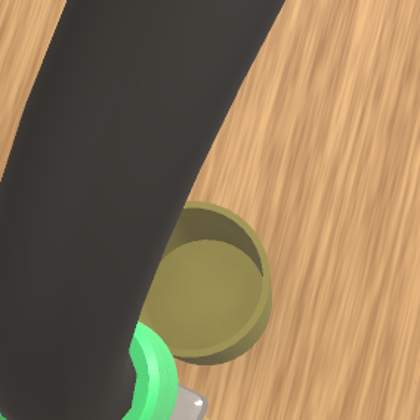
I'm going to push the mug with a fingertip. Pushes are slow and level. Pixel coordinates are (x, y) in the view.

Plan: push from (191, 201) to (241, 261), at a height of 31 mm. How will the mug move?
It slides, and turns clockwise by about 35° (seen from above).
